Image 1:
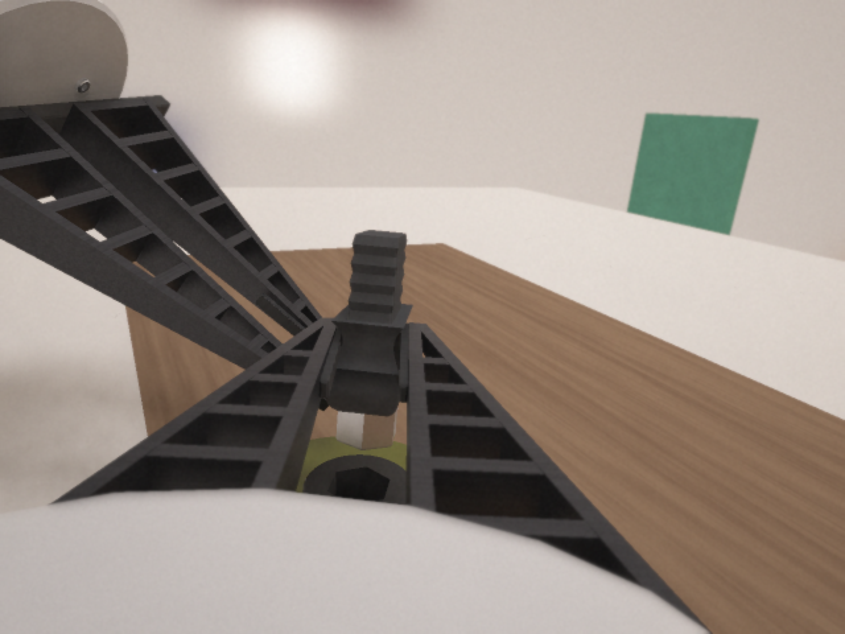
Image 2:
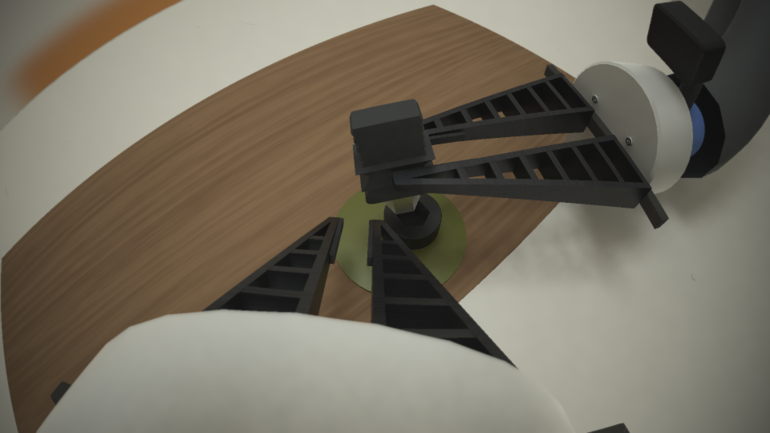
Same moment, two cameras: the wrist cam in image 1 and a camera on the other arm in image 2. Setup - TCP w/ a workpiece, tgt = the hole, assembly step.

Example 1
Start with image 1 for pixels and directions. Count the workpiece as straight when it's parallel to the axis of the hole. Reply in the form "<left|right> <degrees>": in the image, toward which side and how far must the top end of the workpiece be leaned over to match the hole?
left 2
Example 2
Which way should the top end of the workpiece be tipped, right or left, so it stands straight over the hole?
It should be tipped left.
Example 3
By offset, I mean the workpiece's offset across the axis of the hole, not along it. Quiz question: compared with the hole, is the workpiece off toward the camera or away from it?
Away from it
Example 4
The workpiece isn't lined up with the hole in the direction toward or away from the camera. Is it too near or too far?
Too far
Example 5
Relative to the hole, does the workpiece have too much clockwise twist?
No.
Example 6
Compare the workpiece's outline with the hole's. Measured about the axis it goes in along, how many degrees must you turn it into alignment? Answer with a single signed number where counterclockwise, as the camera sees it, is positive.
-4 degrees
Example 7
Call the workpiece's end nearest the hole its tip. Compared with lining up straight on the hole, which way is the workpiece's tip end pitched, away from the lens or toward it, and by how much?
Toward the lens, 8°
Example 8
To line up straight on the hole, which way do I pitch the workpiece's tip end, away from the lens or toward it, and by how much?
Away from the lens, 8°
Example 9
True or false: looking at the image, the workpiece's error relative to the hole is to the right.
True
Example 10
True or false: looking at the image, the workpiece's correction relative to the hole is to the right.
False
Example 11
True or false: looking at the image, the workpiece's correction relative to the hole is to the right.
False
